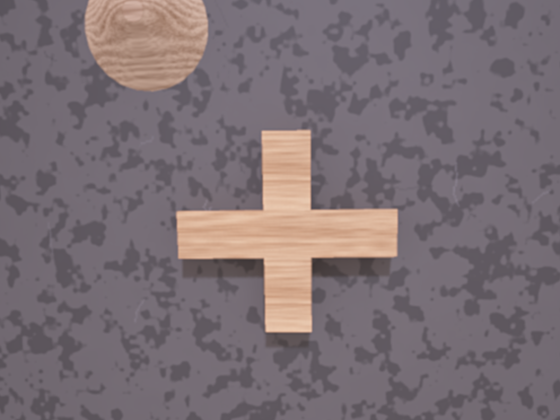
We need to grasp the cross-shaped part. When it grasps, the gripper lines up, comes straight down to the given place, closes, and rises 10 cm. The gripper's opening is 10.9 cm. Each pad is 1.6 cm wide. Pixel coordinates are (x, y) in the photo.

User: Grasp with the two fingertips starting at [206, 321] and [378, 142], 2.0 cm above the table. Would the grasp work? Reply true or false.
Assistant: false
